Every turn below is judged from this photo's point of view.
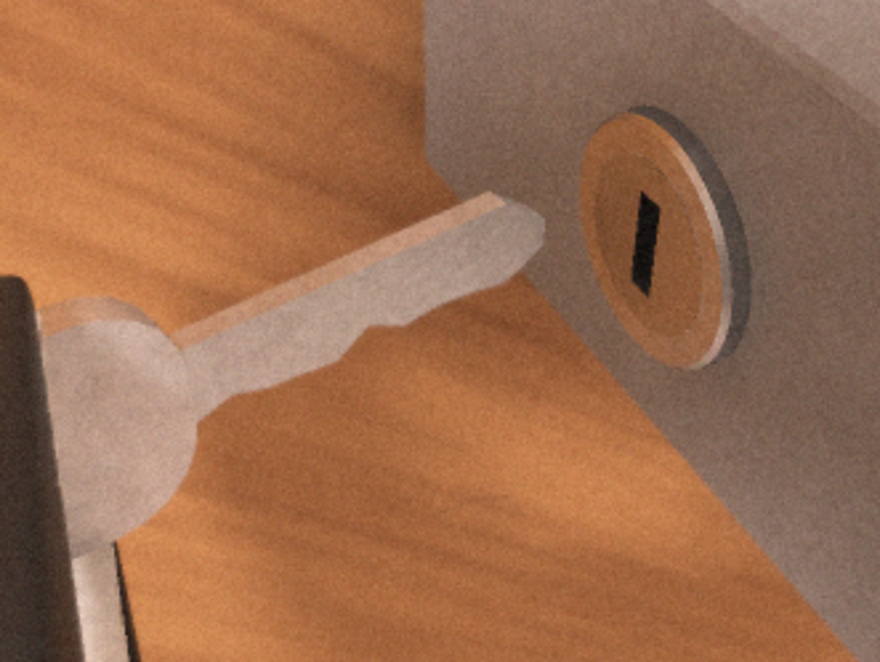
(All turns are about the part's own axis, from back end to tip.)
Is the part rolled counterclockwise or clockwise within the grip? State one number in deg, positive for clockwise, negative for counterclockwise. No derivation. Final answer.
-7.1

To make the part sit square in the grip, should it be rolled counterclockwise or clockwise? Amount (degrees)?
Clockwise, 7.1°
